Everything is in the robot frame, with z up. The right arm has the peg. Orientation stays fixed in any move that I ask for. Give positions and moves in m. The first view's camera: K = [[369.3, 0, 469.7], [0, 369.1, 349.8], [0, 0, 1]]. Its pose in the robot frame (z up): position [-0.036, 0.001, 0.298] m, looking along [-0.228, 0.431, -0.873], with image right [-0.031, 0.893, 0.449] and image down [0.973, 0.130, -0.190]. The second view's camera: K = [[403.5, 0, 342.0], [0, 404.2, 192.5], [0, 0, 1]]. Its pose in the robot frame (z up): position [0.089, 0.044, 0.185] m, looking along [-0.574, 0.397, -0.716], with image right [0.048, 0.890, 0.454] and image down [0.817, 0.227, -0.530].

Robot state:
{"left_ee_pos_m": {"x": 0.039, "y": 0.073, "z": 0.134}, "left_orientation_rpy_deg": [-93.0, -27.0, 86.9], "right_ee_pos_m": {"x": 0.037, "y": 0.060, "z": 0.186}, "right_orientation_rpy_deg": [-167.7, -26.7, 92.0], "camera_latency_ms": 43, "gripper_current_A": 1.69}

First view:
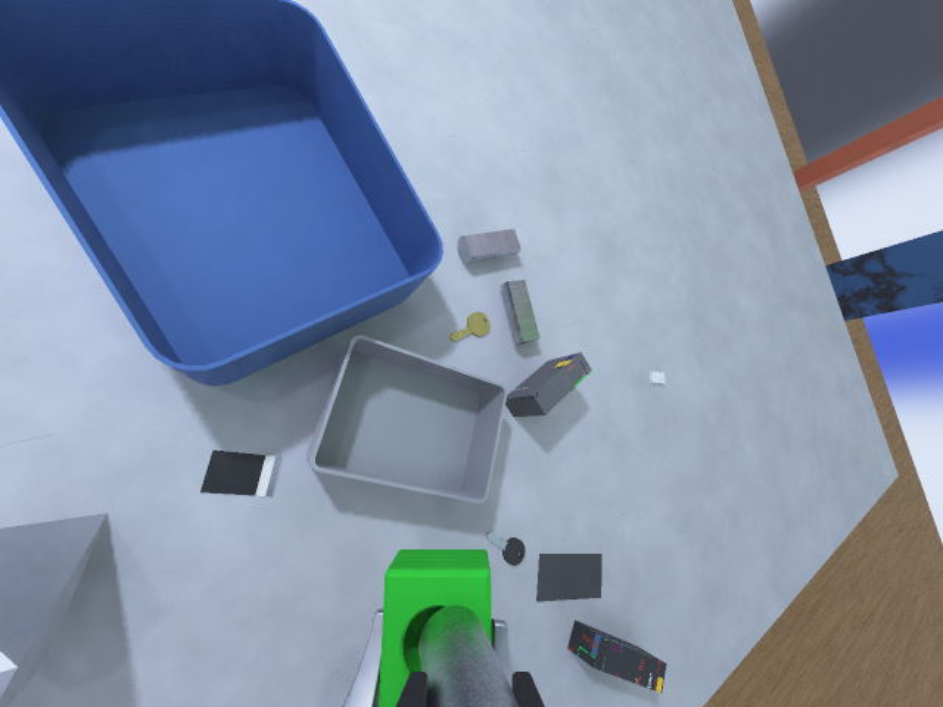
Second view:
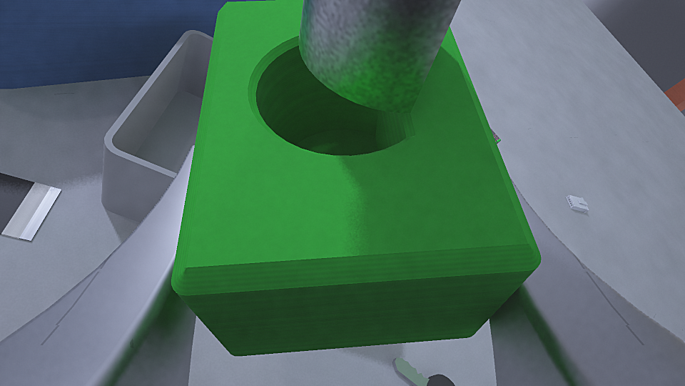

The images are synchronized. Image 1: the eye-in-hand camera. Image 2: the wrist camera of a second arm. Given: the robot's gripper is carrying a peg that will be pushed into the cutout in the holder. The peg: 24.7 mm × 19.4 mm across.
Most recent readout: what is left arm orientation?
[-93.0, -27.0, 86.9]

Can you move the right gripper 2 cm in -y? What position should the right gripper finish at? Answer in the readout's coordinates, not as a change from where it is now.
{"x": 0.037, "y": 0.040, "z": 0.186}

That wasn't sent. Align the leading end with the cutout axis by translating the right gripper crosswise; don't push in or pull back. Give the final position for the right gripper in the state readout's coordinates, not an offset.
{"x": 0.040, "y": 0.055, "z": 0.183}
